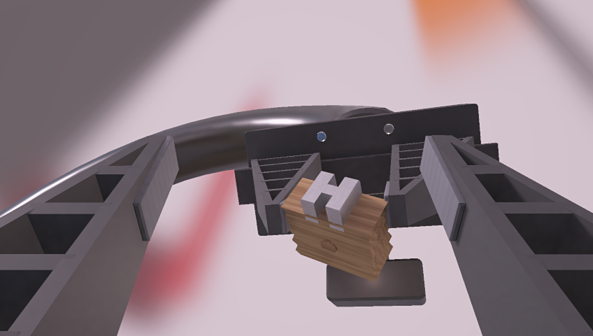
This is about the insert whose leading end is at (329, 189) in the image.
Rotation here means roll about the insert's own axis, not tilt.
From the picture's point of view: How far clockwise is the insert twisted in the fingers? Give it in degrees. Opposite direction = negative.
24
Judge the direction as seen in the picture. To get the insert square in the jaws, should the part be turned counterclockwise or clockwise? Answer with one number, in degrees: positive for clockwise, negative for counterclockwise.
-24
